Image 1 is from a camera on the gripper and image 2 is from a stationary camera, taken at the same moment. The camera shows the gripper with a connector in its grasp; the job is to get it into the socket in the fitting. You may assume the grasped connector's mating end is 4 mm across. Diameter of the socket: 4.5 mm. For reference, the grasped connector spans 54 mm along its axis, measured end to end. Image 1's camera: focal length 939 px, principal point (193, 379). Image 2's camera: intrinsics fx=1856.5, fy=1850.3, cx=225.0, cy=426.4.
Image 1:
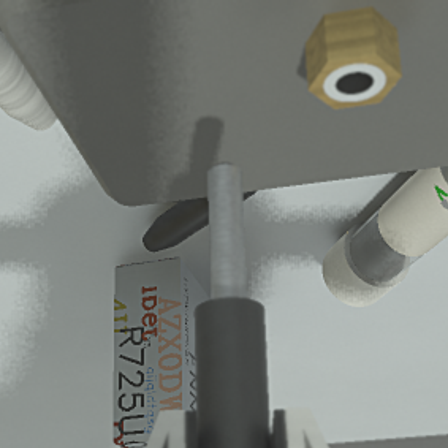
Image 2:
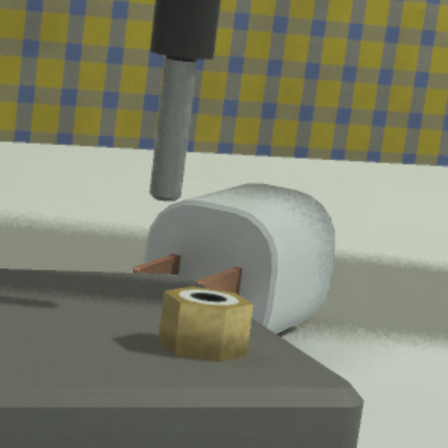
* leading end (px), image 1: (224, 168)
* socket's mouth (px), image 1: (354, 83)
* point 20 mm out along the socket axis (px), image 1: (367, 238)
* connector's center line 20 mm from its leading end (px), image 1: (230, 327)
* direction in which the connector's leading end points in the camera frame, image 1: [-0.02, -0.95, 0.31]
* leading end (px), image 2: (164, 199)
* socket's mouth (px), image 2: (208, 297)
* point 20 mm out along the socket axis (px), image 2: (229, 130)
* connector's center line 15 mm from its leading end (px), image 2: (178, 79)
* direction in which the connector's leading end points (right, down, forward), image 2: [-0.13, 0.95, 0.29]
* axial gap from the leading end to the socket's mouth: 8.6 mm
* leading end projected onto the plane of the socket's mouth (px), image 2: (156, 265)
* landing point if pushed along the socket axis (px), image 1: (222, 105)
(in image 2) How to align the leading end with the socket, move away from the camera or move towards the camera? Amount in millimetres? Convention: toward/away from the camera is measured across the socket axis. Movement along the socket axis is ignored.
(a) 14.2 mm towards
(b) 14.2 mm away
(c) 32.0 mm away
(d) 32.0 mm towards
a
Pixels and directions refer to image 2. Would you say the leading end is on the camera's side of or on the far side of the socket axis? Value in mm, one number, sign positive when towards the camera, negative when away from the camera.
-14.2
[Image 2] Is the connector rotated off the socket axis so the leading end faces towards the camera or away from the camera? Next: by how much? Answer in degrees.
0 deg
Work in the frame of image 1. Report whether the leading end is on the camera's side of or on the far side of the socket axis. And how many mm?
2.1 mm to the far side
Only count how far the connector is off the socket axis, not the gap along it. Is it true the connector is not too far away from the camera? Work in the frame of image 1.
No
